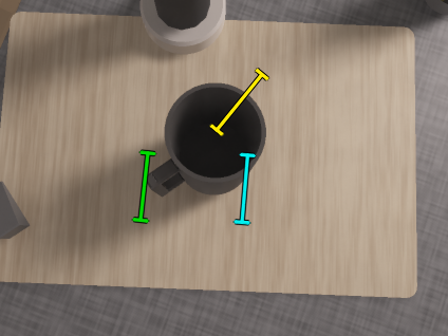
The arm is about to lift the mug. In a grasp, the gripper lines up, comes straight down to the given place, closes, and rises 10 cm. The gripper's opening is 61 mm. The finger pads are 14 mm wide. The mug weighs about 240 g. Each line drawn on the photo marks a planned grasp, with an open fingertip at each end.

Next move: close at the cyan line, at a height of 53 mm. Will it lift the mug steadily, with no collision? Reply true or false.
false
